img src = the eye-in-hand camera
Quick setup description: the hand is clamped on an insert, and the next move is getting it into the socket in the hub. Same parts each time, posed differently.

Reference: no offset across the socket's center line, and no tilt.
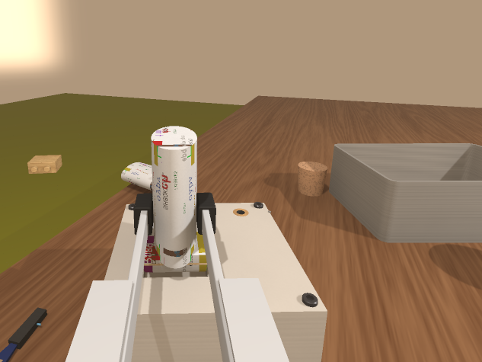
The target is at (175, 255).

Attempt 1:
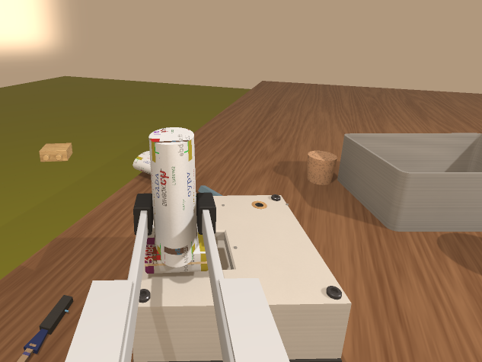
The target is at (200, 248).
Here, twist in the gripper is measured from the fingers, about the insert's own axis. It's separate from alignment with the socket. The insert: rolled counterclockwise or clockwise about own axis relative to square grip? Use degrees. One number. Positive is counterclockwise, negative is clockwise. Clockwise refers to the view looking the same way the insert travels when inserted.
0

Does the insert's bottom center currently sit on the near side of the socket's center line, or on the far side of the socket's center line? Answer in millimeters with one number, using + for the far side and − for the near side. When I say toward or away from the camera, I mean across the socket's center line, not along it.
-9.2

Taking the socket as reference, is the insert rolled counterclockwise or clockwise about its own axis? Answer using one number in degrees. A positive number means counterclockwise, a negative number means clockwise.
0

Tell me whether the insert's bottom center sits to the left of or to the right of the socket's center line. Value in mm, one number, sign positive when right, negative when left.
-13.2

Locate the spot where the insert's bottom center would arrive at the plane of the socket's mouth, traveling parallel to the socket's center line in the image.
(176, 258)

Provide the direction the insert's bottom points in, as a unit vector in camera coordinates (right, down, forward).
[0.04, 0.98, 0.18]

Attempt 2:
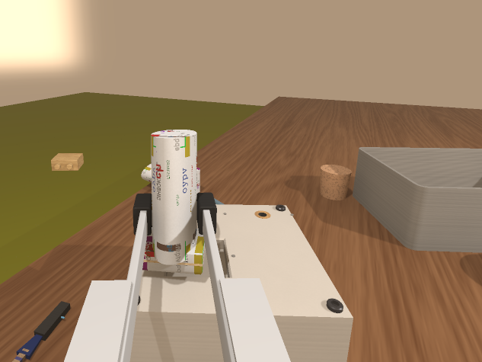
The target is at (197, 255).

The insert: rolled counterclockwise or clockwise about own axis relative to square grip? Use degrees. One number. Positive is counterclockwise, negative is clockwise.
-9

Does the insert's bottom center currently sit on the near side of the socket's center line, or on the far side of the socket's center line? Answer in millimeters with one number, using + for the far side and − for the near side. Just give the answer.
-5.8

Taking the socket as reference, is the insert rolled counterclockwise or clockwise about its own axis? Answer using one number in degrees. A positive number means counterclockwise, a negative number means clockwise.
-6

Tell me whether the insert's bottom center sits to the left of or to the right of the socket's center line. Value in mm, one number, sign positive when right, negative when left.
-12.0

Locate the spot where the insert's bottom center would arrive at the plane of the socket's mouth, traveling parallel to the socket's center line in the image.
(175, 261)

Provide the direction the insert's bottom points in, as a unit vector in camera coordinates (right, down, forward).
[0.01, 1.00, 0.08]

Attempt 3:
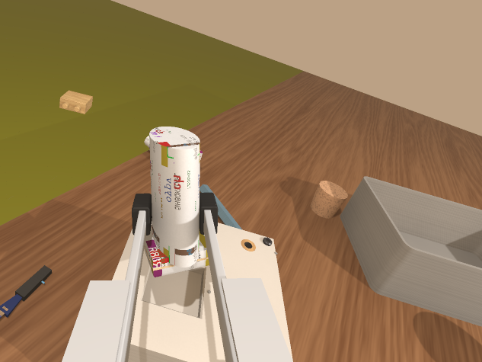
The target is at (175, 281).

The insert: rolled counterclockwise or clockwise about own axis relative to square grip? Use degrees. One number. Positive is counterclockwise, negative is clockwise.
+17

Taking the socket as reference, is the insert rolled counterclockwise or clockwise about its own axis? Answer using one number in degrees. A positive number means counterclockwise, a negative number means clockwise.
+25

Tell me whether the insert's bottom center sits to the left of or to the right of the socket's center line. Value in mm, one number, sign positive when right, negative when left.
-5.7

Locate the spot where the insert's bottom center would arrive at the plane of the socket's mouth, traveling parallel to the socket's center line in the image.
(166, 279)

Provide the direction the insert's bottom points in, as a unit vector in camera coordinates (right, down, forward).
[0.01, 0.97, 0.24]

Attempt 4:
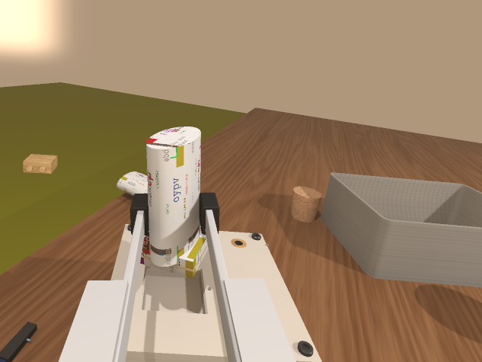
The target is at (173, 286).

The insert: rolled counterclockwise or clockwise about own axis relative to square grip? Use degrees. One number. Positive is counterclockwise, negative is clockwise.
-24

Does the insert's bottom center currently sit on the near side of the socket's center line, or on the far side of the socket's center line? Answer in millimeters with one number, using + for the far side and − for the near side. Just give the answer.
+3.3

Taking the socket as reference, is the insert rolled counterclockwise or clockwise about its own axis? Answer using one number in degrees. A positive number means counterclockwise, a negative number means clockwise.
-24

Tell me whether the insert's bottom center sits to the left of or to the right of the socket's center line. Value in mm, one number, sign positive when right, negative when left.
-0.6

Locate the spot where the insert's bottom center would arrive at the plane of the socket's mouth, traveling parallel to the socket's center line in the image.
(173, 282)

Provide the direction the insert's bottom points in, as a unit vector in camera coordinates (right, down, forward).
[0.01, 0.97, 0.24]

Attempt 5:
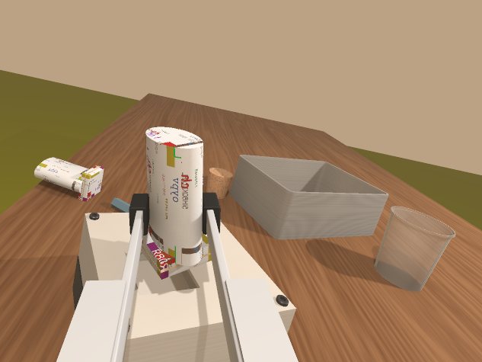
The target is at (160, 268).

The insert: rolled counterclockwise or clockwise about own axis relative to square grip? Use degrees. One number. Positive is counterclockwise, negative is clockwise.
+28

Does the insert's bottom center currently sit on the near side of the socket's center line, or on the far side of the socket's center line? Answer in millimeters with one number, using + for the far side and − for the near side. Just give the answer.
-1.9

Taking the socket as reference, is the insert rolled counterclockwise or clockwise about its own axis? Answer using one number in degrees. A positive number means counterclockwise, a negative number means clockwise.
+7

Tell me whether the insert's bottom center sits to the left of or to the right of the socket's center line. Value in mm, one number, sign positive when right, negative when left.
+5.5

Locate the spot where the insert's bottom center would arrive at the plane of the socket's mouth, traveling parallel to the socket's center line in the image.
(169, 273)

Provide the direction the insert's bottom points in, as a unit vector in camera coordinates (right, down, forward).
[0.01, 0.97, 0.24]

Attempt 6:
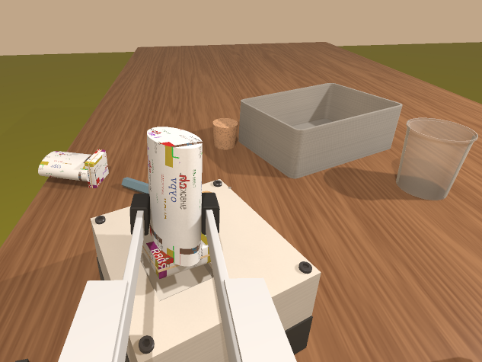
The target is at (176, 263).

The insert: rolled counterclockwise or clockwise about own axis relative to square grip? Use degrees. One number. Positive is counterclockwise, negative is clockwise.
+25

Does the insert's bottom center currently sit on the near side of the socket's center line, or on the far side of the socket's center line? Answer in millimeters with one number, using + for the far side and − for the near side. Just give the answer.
+2.1

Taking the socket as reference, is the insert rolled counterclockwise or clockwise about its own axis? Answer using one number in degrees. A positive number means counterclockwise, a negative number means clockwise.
+1

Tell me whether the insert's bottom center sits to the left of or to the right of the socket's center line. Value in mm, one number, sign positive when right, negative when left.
-0.8

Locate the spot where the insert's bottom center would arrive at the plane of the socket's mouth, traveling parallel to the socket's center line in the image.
(174, 260)

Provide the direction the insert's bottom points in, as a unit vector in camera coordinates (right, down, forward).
[0.01, 0.97, 0.24]

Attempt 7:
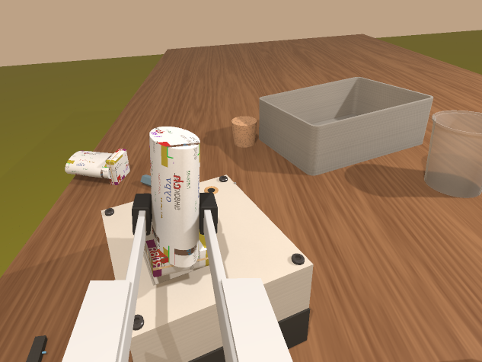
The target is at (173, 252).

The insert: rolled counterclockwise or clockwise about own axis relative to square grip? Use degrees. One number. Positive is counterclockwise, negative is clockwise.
+16

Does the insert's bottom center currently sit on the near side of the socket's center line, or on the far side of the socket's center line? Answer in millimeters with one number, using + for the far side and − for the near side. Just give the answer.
-9.1

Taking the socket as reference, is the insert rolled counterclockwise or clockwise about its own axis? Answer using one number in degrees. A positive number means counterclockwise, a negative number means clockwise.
-2

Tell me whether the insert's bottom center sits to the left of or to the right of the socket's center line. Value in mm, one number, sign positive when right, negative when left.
+0.6

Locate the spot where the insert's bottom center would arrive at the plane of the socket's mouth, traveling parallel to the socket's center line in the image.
(176, 264)

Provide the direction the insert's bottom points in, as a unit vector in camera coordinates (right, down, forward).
[0.01, 0.97, 0.24]
